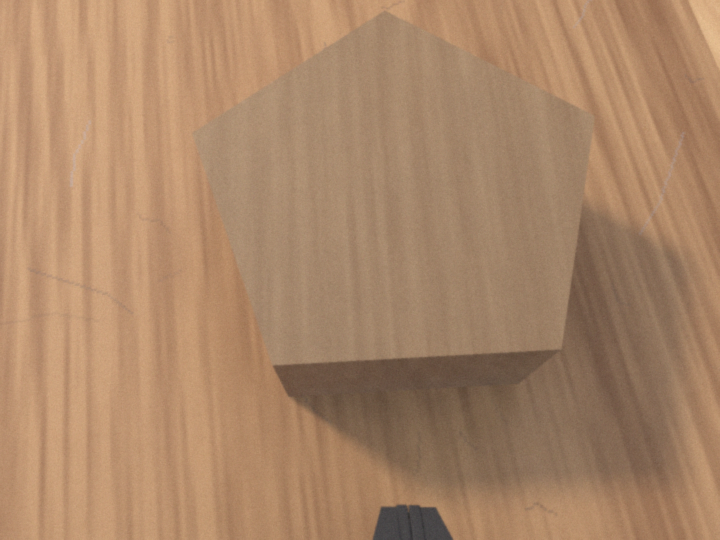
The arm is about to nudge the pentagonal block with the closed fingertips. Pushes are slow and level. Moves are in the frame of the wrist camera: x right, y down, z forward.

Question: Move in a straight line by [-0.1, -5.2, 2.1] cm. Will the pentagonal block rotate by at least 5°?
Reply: No.

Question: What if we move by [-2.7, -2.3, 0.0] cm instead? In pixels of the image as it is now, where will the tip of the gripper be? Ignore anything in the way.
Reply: [255, 400]
